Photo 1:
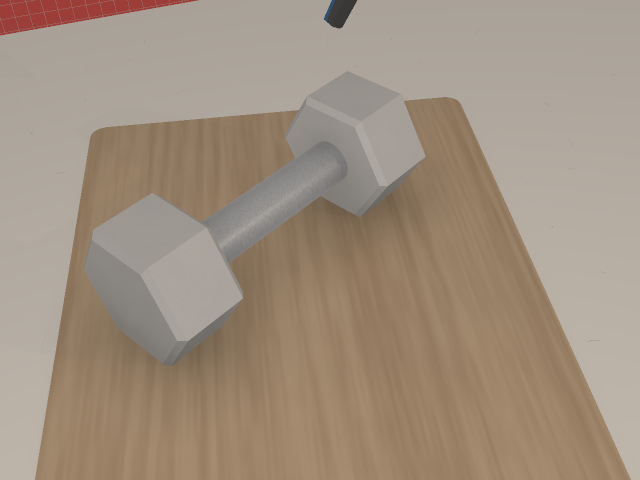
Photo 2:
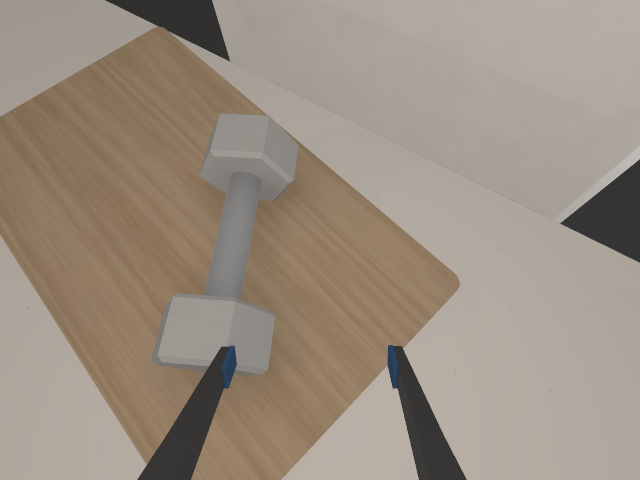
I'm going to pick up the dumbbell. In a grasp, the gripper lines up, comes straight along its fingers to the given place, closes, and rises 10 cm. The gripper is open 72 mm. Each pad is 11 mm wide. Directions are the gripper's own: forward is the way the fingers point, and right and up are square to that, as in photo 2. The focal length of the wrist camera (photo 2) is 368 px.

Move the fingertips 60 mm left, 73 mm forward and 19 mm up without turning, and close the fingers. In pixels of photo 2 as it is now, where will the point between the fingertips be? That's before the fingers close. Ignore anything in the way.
(222, 257)

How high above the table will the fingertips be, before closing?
52 mm

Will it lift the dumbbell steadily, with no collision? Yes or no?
No

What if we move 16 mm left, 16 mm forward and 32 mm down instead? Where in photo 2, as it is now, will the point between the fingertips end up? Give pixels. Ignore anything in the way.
(285, 383)

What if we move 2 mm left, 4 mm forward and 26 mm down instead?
(308, 392)

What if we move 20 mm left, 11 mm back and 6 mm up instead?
(264, 359)

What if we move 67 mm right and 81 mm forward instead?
(416, 277)
